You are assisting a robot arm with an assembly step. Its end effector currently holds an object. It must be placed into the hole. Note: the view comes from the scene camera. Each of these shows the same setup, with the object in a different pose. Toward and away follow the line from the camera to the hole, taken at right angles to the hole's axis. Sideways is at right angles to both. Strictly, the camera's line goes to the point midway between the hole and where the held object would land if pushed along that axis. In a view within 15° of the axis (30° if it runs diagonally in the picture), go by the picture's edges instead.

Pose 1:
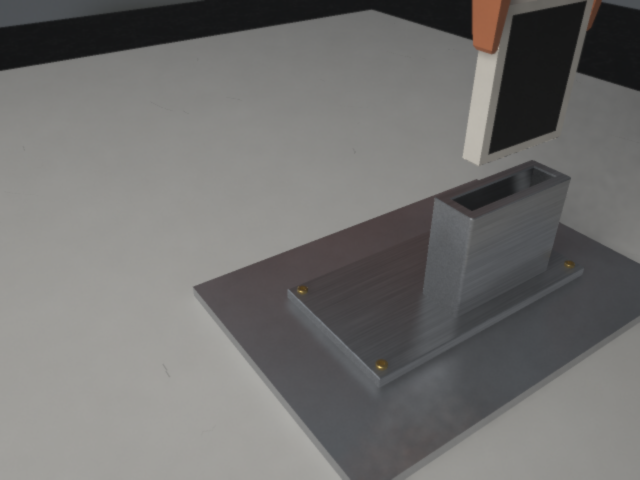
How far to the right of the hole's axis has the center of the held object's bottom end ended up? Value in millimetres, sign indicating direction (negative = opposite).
0
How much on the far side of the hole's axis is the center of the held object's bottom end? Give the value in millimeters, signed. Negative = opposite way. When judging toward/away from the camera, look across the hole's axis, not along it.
0
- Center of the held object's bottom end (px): [512, 149]
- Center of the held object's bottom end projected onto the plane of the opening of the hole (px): [505, 186]

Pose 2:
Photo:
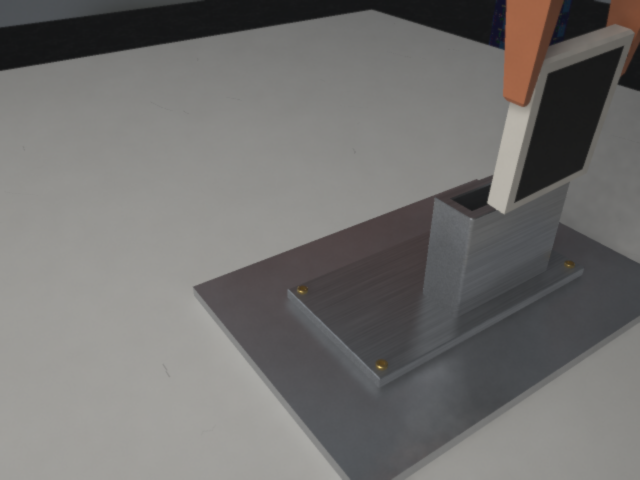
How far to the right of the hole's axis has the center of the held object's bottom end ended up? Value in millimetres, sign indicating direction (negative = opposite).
14
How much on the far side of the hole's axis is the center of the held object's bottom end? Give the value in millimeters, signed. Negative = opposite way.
-11
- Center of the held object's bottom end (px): [537, 190]
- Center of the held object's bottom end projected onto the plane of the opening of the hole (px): [534, 203]
